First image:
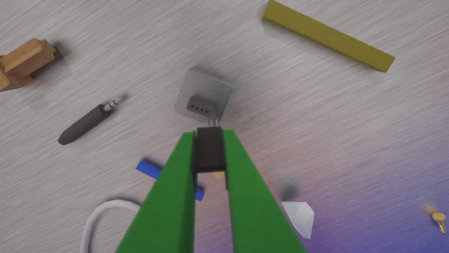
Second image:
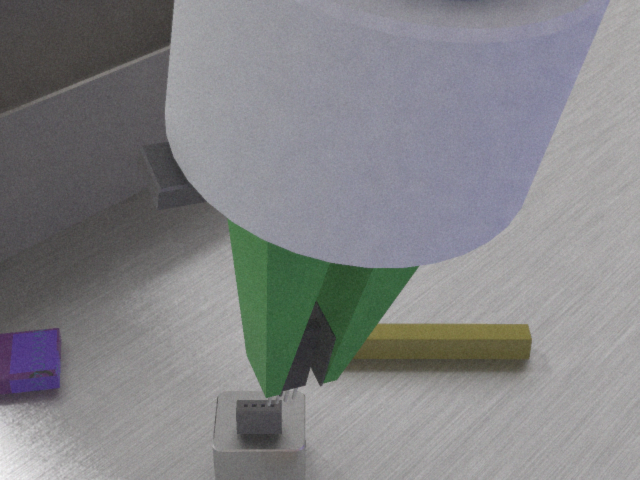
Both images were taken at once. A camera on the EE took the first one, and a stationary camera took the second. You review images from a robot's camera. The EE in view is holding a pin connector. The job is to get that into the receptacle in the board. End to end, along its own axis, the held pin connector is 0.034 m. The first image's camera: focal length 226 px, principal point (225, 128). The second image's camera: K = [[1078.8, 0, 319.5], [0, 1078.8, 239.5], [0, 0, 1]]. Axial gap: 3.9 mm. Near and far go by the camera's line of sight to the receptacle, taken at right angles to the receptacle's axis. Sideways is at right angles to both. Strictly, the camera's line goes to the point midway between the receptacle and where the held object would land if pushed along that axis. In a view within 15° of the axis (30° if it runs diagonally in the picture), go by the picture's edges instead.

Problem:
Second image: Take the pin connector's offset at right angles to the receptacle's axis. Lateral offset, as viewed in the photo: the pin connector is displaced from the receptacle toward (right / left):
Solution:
Right

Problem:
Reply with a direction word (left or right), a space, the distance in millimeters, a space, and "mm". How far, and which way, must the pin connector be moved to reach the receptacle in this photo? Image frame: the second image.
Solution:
left 6.3 mm

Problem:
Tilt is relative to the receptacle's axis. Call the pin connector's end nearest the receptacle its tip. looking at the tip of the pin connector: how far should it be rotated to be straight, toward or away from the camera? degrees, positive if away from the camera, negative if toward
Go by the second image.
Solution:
-12°

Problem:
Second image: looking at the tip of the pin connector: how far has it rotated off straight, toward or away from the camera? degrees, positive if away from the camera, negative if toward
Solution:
+12°

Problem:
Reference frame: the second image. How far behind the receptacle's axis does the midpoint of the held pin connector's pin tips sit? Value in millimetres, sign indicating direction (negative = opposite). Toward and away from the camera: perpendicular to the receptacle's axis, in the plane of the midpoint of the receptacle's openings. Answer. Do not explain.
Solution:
-3.1

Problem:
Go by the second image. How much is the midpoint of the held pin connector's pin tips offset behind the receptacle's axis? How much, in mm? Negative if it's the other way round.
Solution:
-3.1

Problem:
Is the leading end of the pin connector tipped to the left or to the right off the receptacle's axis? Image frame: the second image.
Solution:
Left

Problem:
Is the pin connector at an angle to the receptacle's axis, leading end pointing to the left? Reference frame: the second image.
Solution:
Yes

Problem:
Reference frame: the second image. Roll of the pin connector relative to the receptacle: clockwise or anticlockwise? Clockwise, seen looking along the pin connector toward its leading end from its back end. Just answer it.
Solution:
Anticlockwise

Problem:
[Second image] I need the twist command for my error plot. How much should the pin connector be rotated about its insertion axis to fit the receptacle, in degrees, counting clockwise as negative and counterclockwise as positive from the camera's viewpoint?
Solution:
-24°
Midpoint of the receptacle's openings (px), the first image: (199, 109)
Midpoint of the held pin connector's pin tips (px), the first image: (209, 120)
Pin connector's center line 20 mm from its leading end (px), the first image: (209, 146)
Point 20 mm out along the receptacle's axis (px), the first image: (193, 121)
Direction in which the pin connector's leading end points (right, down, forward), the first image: [-0.07, -0.57, 0.82]
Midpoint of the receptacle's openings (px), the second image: (258, 405)
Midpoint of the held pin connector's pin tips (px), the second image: (280, 401)
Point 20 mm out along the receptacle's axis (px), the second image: (256, 352)
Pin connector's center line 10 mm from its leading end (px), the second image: (286, 380)
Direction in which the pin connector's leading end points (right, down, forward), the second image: [-0.17, 0.68, 0.71]
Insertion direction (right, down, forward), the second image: [0.00, 0.82, 0.57]
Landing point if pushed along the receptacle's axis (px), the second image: (281, 411)
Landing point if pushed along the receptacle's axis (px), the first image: (209, 118)

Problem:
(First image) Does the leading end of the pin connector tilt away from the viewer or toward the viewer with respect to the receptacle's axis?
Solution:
Toward

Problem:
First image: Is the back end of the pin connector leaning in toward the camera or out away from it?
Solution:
away
